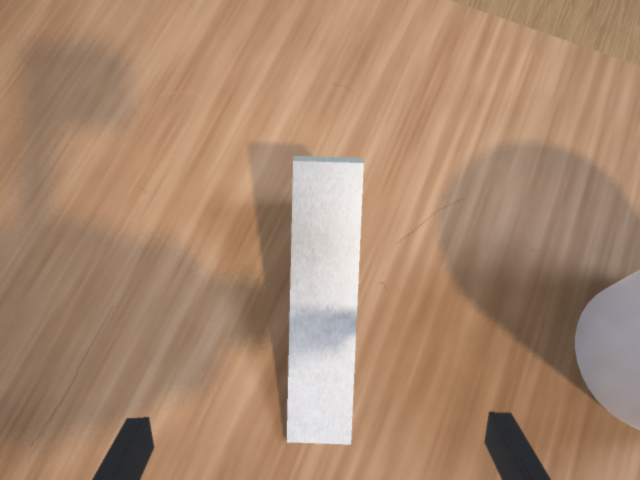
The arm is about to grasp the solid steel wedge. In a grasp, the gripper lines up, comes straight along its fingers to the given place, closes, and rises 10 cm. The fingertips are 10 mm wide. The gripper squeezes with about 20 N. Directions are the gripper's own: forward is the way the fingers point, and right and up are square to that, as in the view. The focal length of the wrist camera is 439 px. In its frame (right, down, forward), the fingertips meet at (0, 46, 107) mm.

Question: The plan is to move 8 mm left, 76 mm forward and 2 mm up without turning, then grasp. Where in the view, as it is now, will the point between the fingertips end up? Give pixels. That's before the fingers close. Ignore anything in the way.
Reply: (297, 287)

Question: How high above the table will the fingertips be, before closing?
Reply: 10 mm

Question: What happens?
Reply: It's held firmly, and lifts cleanly.
